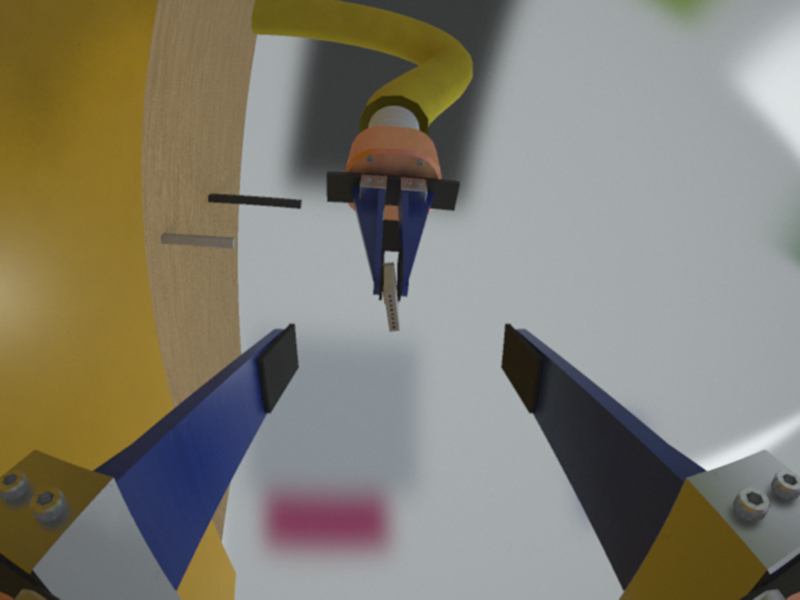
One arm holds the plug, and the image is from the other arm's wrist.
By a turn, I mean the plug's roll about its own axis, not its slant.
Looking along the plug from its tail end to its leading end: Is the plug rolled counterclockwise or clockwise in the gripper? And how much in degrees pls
11 degrees clockwise
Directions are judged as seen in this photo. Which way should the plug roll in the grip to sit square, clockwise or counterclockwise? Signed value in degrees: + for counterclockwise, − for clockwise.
-11
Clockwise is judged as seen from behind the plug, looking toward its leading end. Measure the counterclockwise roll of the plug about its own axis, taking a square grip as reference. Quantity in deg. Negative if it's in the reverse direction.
-11
